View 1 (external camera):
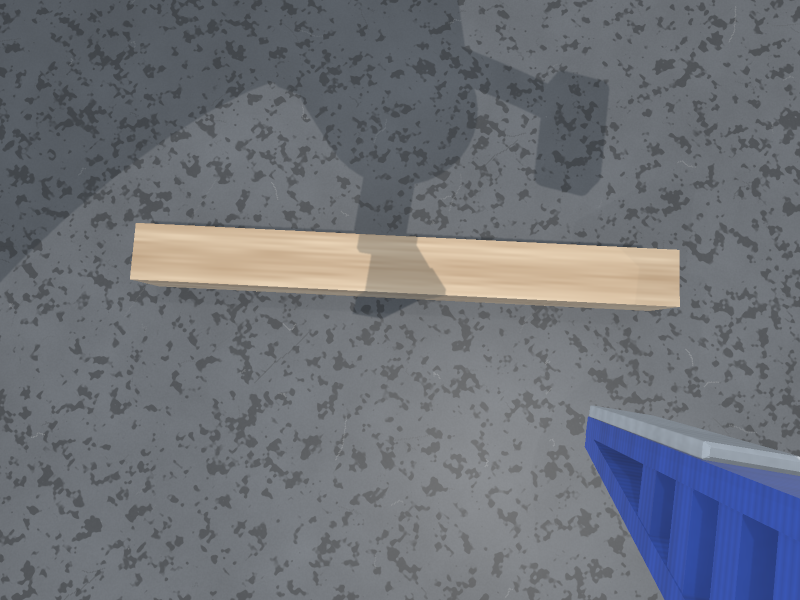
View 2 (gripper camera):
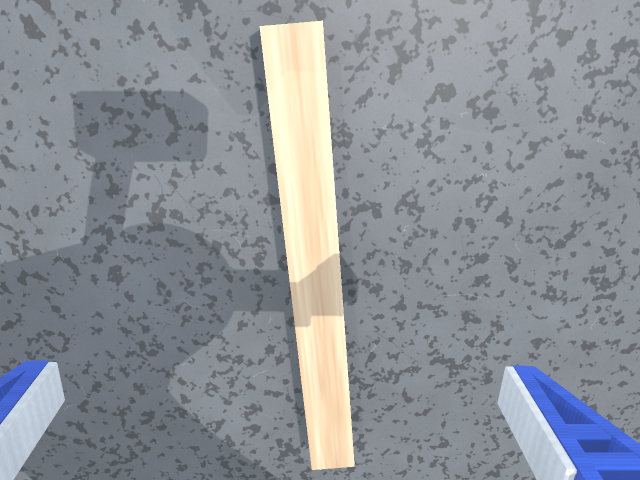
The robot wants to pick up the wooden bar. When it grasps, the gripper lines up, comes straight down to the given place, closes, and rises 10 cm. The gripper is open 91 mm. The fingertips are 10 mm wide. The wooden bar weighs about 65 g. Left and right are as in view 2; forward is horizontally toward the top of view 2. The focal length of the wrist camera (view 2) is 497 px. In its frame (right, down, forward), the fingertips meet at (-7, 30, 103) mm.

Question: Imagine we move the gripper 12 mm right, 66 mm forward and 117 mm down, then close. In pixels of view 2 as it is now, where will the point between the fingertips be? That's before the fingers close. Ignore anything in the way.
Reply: (324, 34)

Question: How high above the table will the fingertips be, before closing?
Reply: 14 mm

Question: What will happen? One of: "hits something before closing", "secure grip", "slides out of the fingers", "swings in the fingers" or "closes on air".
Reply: secure grip

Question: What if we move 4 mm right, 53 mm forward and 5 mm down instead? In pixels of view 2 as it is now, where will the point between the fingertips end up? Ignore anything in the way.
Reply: (300, 117)

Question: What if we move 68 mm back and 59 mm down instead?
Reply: (295, 426)

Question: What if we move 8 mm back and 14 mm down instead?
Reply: (288, 370)

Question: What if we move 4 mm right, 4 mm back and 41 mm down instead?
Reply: (304, 301)
